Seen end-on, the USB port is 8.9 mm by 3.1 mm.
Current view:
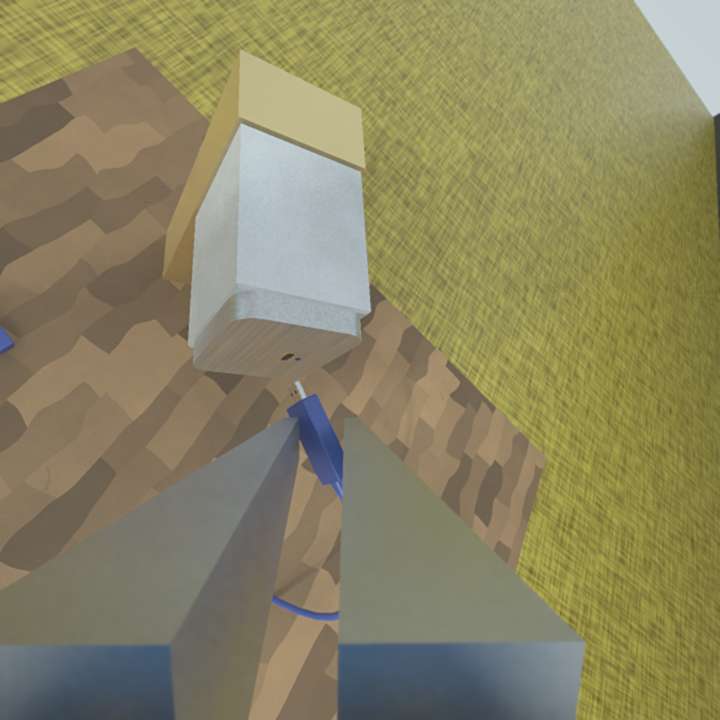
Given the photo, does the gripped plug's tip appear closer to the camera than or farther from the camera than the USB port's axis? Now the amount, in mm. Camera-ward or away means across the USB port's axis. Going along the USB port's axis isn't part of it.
closer, 1.3 mm
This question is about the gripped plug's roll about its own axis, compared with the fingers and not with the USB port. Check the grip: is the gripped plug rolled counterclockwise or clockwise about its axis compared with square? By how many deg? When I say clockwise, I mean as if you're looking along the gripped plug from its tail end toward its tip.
clockwise, 33°
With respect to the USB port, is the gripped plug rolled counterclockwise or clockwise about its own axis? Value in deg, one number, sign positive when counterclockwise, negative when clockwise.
1
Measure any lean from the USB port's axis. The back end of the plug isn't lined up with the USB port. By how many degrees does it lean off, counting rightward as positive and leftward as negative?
+24°
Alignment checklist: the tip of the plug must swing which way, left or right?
right
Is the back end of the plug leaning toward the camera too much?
No
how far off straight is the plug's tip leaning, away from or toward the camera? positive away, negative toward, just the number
-8°
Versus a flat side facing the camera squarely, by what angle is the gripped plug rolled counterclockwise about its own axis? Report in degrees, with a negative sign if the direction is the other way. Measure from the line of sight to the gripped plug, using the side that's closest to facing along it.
-29
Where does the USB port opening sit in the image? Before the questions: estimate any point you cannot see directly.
(287, 357)
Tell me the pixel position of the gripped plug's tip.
(292, 384)
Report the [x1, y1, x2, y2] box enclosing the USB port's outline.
[279, 353, 294, 360]
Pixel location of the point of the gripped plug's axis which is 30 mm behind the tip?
(327, 459)
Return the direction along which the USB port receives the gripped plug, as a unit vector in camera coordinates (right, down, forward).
[-0.06, -0.95, 0.31]
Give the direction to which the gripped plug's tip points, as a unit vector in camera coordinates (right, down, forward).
[-0.43, -0.90, 0.10]
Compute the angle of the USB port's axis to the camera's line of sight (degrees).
71°
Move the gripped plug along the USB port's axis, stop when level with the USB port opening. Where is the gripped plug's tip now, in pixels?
(292, 355)
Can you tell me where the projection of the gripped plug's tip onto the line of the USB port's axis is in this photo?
(287, 385)
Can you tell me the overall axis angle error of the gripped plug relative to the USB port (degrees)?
25°
